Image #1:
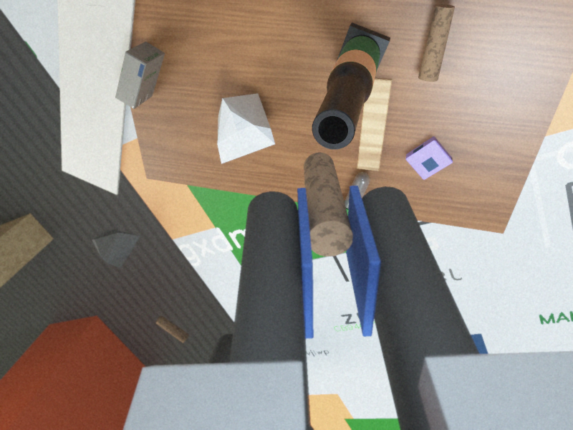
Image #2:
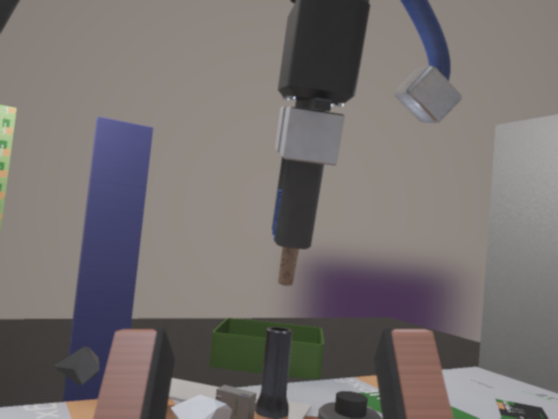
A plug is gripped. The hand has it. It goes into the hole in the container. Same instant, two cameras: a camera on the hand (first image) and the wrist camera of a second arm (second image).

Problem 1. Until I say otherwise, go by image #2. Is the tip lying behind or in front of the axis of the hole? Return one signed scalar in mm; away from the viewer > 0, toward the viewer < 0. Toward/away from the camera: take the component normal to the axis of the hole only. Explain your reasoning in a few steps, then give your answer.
Image #2: tip at [285, 283], hole at [279, 329]
Image #1: tip at [318, 166], hole at [333, 130]
Let g be the gap along the axis, d the offset away from image #2's camera, and s the offset to the right in image #2
s ≈ 1.0 mm
In image #2 it looks 31.0 mm out along the axis: 0.98 g + 0.19 d = 31.0
In image #1 it looks -0.3 mm across the axis (right is positive): -0.98 d - 0.17 s = -0.3
Solving: g = 31.6 mm, d = 0.1 mm
Answer: 0.1
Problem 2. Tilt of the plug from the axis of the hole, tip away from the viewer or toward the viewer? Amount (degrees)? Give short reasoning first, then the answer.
If it were straight, the plug would be seen about 85° from end-on
It's seen about 70° from end-on
Its back end leans 85 - 70 = 15° toward the viewer, so its tip points away from the viewer
Answer: 15° away
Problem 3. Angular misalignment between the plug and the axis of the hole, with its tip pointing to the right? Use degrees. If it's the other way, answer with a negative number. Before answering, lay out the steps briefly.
Tip at [285, 283]
20 mm back along its center line: [289, 255]
If it were straight, that would be at [288, 254]
The difference has a component of 1.6 px to the right
At about 1.46 px/mm, that's 1.6 / 1.46 = 1.1 mm
Its back end leans asin(1.1 / 20) = 3° that way, so its tip points to the left
Answer: -3
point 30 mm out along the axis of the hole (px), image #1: [319, 166]
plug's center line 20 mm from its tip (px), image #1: [323, 197]
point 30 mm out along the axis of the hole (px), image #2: [283, 285]
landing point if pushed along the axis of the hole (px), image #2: [281, 329]
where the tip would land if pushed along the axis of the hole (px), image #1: [333, 128]
